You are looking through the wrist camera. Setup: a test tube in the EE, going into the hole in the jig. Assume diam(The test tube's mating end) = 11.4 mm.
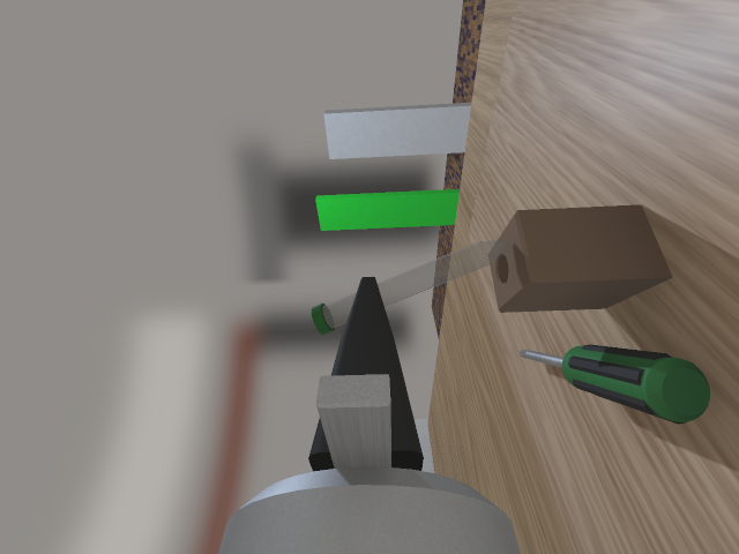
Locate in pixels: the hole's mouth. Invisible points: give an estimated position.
[501, 269]
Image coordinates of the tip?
[507, 243]
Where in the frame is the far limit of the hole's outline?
[496, 269]
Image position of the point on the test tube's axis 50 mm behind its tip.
[402, 286]
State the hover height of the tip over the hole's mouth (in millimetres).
2.3 mm
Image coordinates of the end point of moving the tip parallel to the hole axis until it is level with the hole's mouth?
[512, 243]
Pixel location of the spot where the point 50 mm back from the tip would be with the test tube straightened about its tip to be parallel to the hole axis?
[393, 248]
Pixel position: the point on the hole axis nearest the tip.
[496, 269]
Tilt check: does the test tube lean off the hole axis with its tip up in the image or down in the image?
Up
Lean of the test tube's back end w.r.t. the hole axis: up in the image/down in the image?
Down
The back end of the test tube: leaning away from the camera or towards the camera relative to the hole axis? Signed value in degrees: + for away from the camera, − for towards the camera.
6
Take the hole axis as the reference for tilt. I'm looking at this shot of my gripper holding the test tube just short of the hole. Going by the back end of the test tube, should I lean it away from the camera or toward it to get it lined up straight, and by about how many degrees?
Toward the camera, 6°
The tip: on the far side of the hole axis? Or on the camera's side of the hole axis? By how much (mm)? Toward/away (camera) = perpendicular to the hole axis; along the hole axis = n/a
Camera's side, 12.5 mm
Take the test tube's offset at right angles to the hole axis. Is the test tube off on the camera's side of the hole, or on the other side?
the camera's side
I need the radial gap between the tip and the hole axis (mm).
17.2 mm
